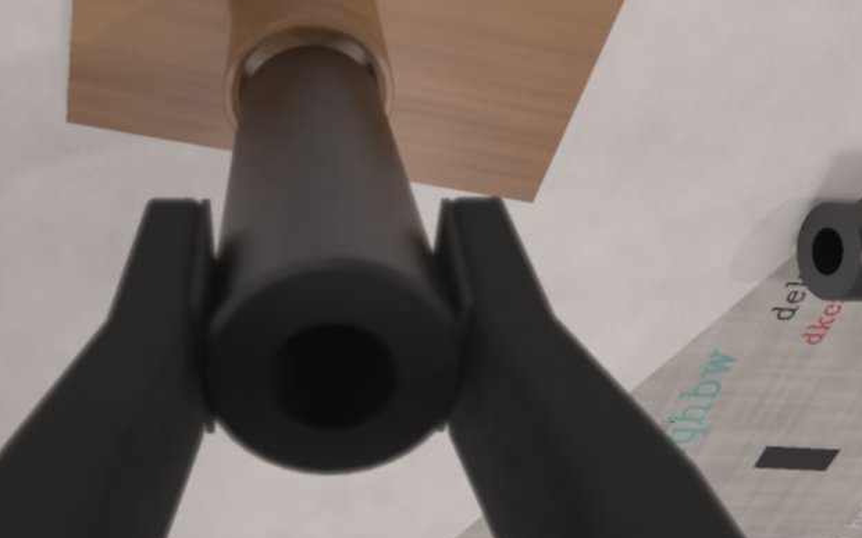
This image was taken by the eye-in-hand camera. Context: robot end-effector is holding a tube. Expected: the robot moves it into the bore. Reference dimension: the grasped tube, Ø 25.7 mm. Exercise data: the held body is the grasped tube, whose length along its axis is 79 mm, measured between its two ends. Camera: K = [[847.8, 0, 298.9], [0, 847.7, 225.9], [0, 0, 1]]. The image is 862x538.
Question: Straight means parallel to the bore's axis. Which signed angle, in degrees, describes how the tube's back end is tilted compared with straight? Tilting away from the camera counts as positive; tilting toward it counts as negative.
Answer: -10°
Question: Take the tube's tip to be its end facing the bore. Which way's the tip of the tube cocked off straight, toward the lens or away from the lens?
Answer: Away
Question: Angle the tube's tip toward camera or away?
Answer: toward
